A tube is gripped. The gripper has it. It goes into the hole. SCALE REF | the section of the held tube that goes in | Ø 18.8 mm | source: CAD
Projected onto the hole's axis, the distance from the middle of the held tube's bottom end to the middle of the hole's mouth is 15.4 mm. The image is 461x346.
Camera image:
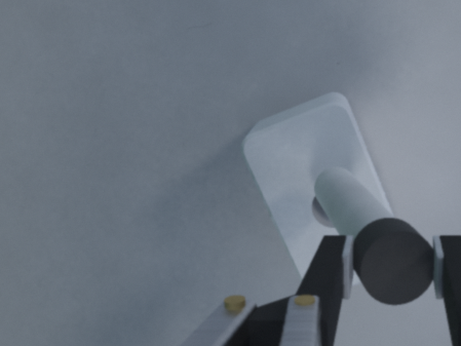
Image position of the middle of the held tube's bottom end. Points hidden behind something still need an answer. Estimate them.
[335, 187]

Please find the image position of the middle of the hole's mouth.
[333, 207]

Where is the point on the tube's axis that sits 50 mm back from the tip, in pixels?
[359, 218]

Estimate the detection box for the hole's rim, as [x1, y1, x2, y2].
[311, 186, 355, 227]

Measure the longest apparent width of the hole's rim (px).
43 px

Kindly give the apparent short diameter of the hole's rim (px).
41 px

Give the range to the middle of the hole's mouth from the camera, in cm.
29.1 cm

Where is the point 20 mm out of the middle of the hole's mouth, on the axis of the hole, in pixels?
[333, 219]

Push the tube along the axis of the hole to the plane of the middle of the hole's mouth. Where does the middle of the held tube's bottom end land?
[334, 179]

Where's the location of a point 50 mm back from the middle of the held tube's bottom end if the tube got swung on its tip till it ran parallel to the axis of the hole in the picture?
[337, 220]

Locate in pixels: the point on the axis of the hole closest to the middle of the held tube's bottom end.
[333, 216]

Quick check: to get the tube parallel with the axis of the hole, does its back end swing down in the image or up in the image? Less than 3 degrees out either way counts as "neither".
neither

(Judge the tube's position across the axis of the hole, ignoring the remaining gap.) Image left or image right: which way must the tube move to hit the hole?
Image left

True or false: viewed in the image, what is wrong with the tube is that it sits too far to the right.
True

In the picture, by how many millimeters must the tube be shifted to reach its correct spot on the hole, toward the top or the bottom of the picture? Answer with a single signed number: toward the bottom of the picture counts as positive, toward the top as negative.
+13.2 mm
